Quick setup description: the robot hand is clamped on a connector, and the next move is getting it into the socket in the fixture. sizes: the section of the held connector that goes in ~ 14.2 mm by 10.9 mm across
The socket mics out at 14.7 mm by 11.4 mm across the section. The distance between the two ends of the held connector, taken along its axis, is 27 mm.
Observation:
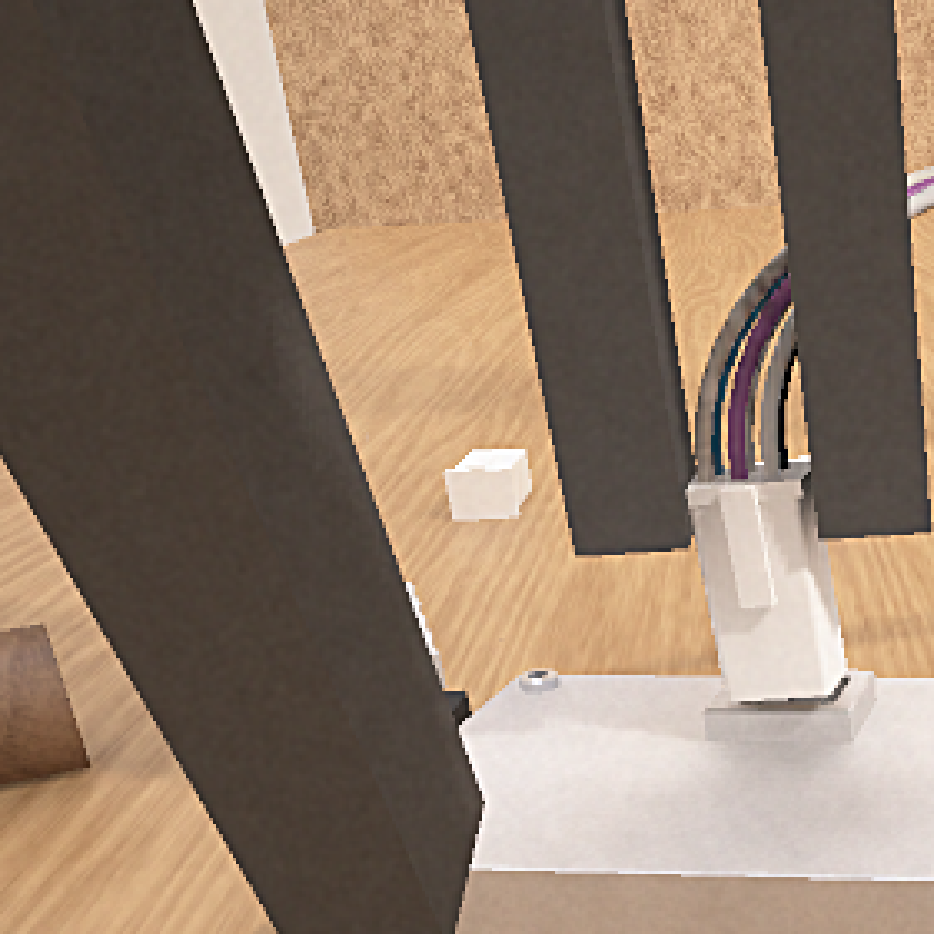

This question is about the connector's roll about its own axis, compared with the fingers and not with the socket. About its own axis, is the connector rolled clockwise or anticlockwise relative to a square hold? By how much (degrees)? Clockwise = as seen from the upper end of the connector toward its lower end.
Clockwise, 11°

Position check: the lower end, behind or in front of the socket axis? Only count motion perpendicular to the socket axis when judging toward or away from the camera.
In front

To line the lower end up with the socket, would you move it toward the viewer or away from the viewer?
Away

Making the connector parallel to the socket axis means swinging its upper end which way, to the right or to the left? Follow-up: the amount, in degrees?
Right, 4°

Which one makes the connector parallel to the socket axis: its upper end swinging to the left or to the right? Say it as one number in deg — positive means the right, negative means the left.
4

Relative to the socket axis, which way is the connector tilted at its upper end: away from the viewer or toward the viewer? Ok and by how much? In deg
Away, 1°

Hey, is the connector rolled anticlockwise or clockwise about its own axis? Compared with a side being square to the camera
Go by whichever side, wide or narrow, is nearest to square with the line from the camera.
Clockwise

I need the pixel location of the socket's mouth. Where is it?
(790, 688)

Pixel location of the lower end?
(788, 686)

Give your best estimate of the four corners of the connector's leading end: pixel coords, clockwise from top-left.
(747, 676), (848, 668), (831, 696), (725, 703)

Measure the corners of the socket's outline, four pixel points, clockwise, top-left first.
(749, 674), (852, 675), (834, 703), (726, 702)

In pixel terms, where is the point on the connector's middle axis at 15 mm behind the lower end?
(767, 573)

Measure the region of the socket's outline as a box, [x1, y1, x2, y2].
[726, 674, 852, 703]

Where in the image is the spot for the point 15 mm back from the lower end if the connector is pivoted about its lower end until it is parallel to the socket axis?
(776, 572)

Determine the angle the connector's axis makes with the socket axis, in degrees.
4°
